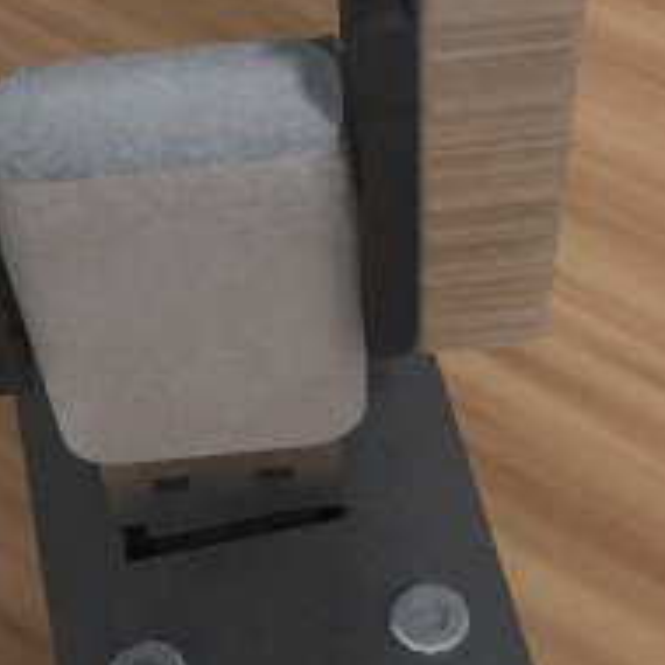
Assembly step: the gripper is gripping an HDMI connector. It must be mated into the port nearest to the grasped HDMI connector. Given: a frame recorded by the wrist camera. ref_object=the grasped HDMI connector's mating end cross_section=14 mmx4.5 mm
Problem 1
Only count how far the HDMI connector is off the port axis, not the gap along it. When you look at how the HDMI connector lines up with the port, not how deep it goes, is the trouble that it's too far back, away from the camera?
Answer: No
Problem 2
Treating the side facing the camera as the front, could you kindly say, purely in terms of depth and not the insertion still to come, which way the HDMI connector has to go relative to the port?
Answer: Toward the back
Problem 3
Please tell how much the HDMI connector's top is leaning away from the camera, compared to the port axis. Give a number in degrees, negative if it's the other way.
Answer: 4
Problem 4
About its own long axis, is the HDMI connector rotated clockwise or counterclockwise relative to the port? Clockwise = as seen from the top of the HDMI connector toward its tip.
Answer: clockwise
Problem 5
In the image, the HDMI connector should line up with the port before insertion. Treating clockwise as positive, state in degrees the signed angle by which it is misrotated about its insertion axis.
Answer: +8°
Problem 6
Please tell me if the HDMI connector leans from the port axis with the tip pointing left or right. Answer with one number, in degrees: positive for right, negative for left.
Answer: 1
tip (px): (229, 487)
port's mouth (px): (230, 507)
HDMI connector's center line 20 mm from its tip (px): (189, 270)
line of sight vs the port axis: 30 degrees
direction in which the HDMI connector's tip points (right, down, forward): [0.08, 0.51, 0.86]
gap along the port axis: 4 mm
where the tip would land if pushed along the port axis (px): (234, 517)
